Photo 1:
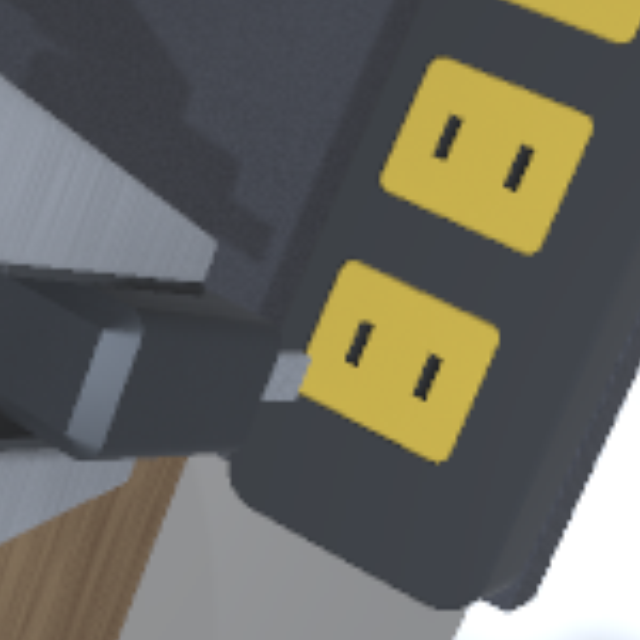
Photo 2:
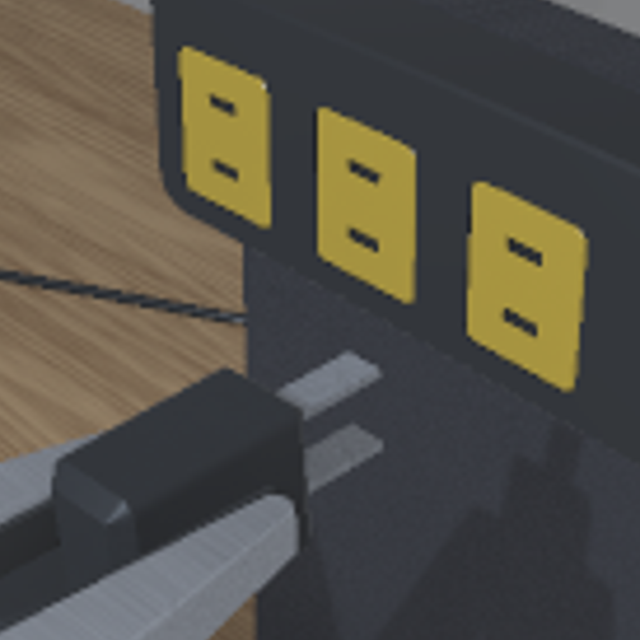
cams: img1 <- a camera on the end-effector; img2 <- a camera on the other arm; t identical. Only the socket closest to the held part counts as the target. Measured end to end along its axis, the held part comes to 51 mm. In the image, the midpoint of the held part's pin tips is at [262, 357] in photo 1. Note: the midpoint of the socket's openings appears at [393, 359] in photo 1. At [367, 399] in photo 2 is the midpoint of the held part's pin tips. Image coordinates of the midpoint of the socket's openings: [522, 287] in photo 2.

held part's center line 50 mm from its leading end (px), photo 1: [21, 343]
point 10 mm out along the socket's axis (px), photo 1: [367, 359]
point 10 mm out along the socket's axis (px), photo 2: [477, 309]
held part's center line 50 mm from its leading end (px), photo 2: [92, 561]
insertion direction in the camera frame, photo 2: [0.75, -0.48, 0.45]
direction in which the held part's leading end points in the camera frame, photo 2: [0.75, -0.52, 0.42]
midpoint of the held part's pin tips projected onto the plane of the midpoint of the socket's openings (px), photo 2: [530, 315]
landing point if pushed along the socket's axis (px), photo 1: [365, 360]
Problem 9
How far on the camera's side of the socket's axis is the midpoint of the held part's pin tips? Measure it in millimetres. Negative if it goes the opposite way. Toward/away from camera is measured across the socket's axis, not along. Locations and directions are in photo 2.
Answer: -1.4
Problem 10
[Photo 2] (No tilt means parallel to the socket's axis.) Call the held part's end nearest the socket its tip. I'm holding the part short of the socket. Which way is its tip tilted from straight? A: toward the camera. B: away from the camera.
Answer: A
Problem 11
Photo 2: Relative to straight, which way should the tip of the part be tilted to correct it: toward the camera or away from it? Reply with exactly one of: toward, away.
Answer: away
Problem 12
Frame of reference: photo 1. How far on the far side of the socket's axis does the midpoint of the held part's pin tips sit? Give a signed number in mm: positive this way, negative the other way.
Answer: 4.7
